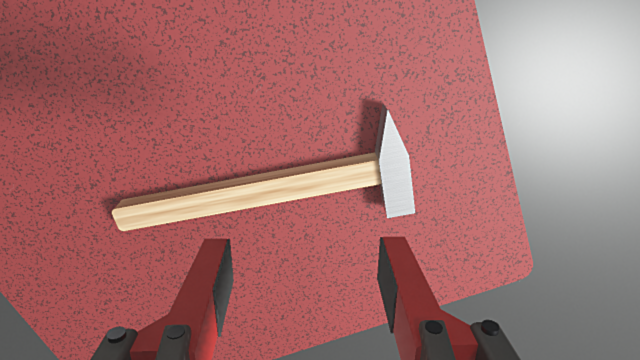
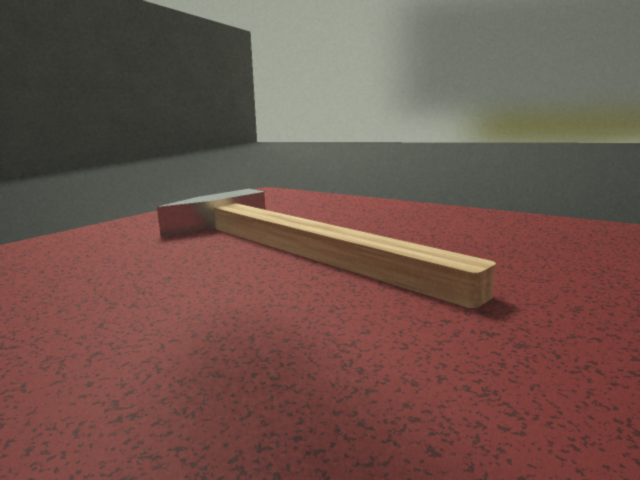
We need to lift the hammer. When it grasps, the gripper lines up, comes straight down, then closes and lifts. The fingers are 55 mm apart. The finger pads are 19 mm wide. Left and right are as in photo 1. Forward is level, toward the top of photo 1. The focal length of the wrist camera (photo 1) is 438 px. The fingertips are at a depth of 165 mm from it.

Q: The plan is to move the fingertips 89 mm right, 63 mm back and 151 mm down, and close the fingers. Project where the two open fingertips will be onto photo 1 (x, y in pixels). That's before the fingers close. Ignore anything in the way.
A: [386, 213] and [459, 212]

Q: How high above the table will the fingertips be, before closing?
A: 13 mm

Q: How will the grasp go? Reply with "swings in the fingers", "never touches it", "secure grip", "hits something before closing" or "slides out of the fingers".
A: hits something before closing

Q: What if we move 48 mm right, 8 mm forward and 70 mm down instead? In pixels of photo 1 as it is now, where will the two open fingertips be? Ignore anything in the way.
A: [344, 168] and [450, 167]

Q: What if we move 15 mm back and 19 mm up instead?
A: [227, 327] and [384, 324]

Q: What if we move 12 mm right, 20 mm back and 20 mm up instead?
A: [262, 339] and [418, 336]

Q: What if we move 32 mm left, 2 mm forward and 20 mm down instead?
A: [159, 230] and [293, 228]
